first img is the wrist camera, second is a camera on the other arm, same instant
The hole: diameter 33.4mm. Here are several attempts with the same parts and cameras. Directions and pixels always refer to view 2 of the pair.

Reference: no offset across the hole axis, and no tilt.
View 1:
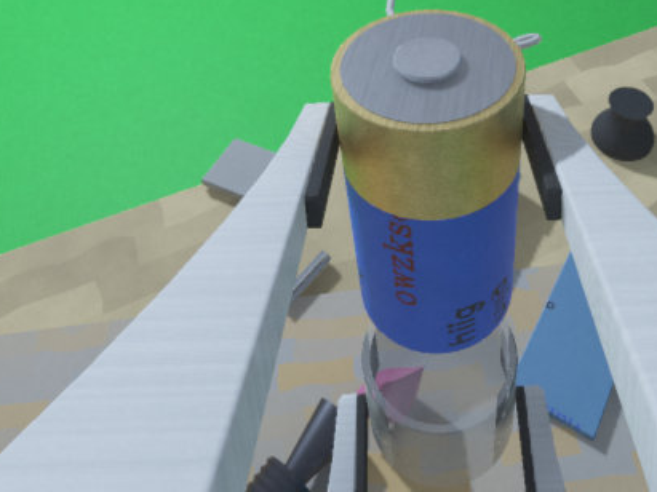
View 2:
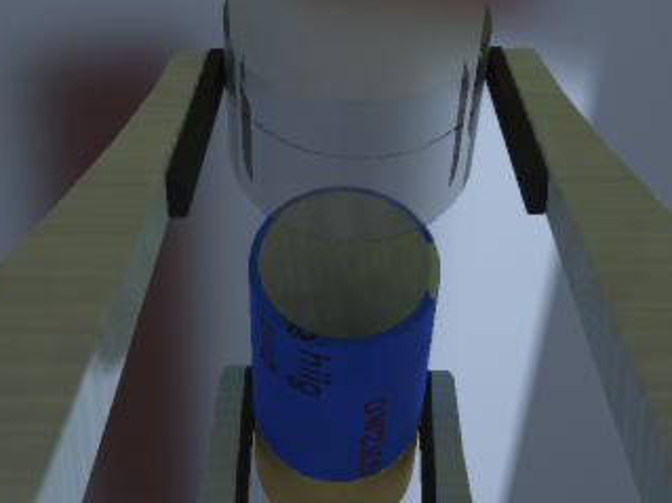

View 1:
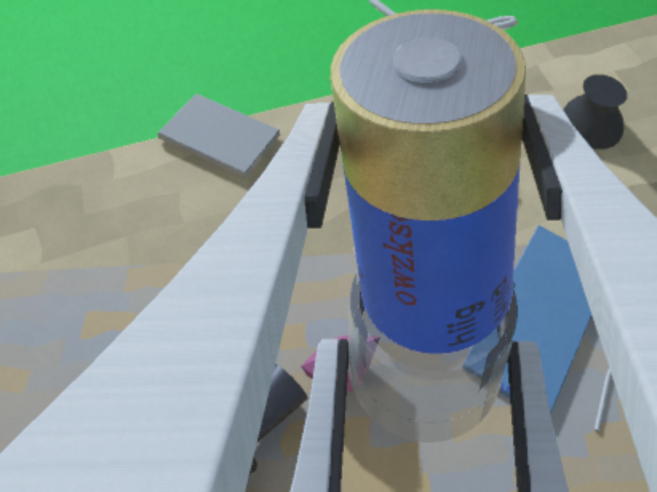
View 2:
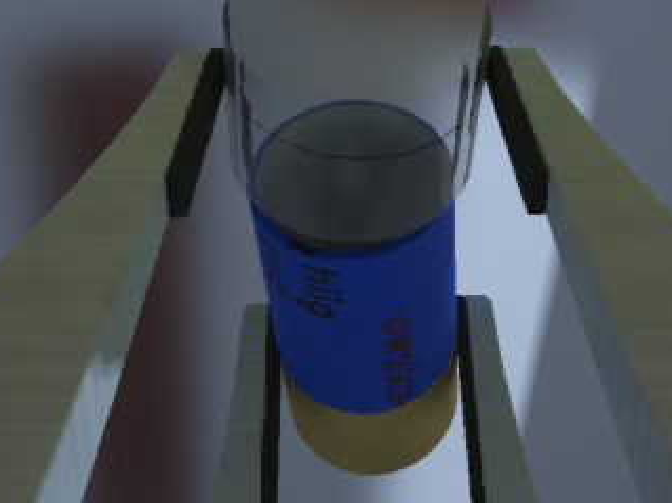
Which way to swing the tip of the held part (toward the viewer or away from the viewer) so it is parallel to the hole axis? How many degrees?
1° away
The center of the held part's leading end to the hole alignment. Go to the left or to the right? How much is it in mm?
0.1 mm left
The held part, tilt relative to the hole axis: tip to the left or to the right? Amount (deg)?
6° left

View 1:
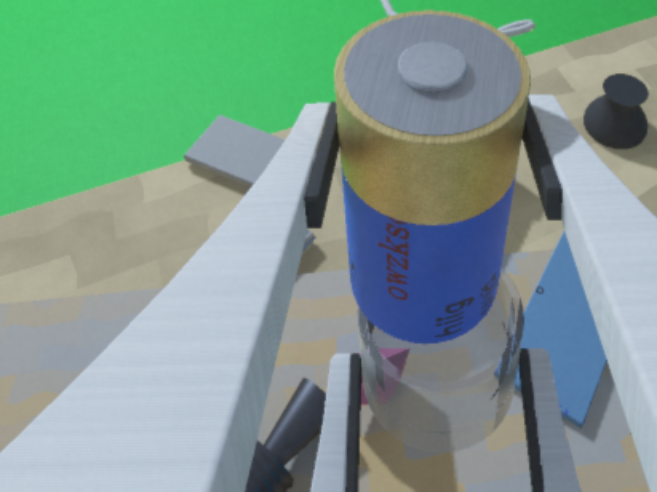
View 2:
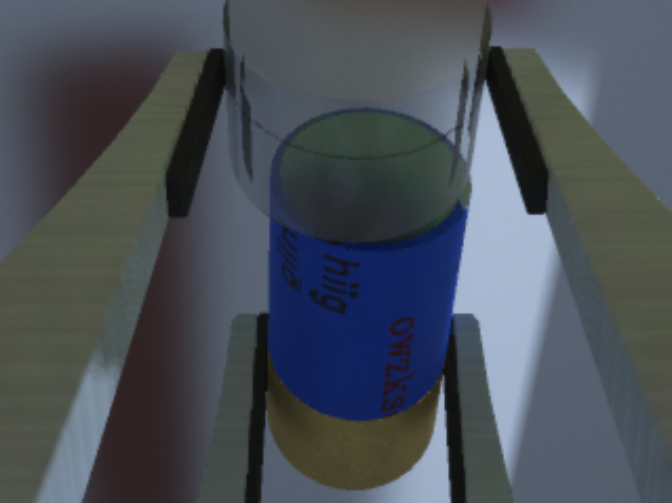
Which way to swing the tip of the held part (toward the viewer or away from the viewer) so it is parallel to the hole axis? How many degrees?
4° toward
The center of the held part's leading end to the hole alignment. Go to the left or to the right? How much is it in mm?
3.5 mm left
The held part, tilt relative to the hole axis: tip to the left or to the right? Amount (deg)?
1° right

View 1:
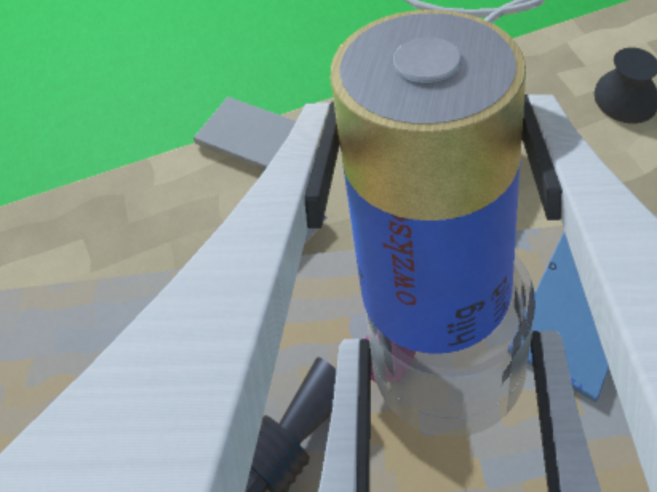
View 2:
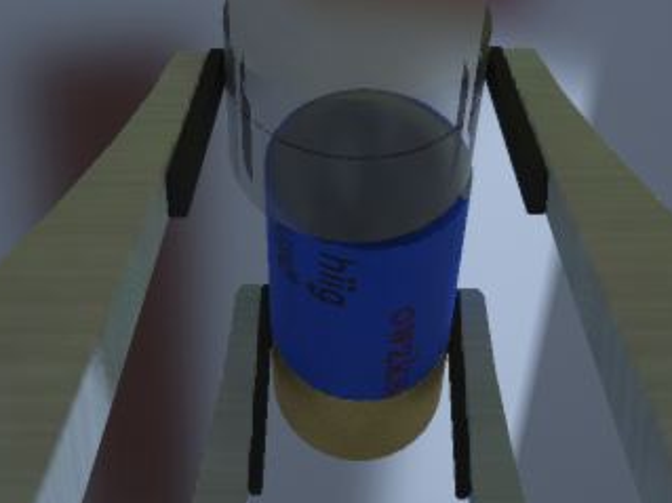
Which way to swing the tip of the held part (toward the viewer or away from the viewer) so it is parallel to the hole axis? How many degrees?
2° away
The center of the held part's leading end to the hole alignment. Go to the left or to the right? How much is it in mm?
2.9 mm left
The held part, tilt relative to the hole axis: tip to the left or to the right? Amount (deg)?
1° left

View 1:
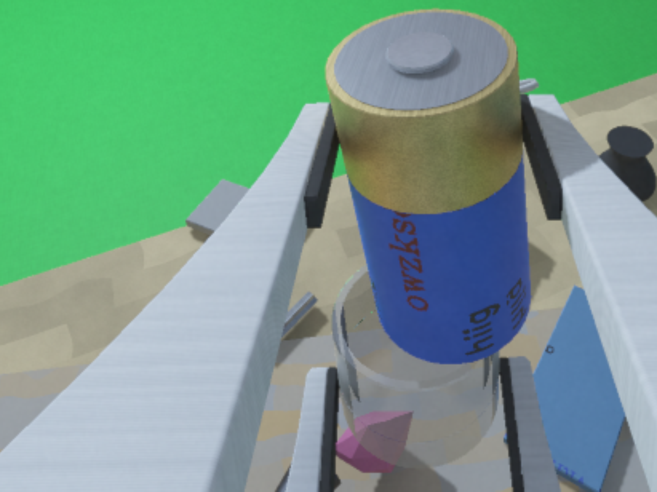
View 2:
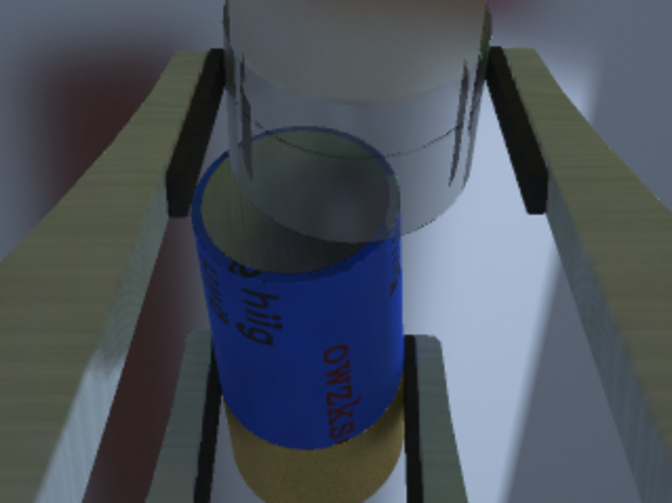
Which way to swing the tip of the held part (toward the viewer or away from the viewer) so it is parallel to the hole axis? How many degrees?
3° toward
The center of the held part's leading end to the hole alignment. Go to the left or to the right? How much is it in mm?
8.4 mm right
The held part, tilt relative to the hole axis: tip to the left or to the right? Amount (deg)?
4° left
